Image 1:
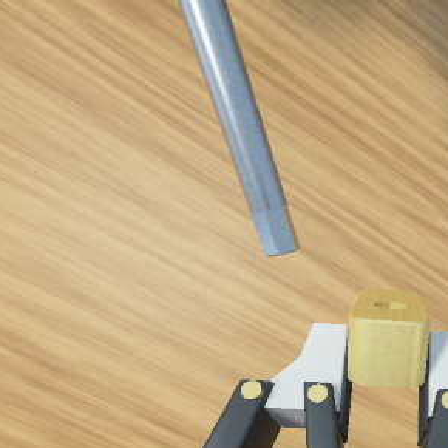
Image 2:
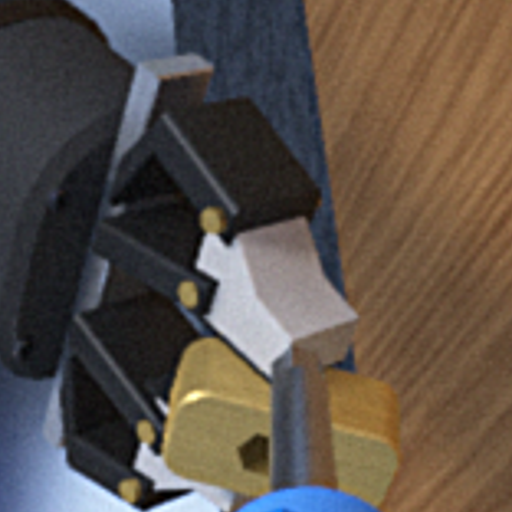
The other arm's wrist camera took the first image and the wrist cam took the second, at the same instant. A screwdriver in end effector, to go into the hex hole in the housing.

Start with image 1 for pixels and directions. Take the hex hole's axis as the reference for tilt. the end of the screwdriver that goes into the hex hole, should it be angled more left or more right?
left

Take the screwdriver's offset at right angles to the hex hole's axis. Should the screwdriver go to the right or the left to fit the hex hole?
It should go to the right.

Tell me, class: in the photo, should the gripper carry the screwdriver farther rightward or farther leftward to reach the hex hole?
It should carry it farther rightward.

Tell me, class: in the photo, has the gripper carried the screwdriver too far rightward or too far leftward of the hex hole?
It has carried it too far leftward.
